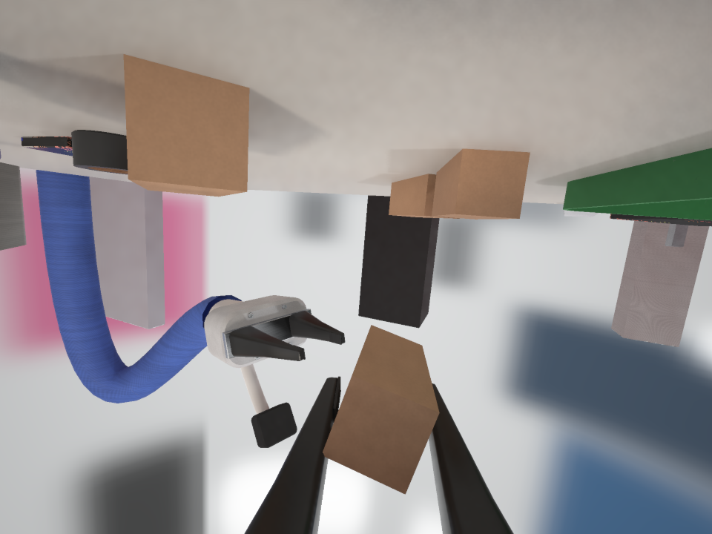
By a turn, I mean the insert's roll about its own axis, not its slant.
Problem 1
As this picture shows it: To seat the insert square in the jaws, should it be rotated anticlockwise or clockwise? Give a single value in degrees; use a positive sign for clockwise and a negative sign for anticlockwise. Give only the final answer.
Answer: -19

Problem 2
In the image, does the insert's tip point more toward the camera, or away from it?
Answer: Away

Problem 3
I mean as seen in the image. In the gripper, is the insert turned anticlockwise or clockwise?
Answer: Clockwise

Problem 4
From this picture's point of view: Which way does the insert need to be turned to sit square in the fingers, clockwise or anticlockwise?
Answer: Anticlockwise

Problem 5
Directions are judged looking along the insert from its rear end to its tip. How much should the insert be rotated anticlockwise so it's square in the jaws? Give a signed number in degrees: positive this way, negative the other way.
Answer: 19
